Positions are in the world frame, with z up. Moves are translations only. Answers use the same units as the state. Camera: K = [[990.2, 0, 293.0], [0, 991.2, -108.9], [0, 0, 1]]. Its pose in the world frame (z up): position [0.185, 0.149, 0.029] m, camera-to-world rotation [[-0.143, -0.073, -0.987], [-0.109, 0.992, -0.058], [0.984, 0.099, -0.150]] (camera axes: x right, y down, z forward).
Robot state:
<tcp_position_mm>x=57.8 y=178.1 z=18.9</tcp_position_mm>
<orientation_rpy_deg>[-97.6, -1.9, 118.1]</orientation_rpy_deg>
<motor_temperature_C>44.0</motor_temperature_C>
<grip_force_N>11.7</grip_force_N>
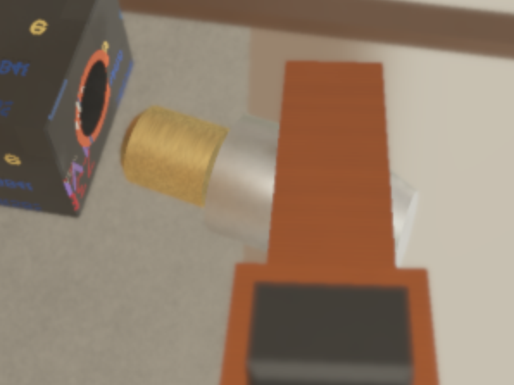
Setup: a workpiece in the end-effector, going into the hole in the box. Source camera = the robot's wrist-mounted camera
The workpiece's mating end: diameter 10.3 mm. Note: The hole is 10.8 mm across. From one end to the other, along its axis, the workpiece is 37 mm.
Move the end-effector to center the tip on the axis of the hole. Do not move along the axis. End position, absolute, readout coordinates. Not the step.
x=50.5 y=174.7 z=18.9

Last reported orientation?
[-97.6, -1.9, 118.1]

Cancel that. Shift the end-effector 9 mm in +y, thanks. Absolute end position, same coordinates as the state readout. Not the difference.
x=57.8 y=187.1 z=18.9
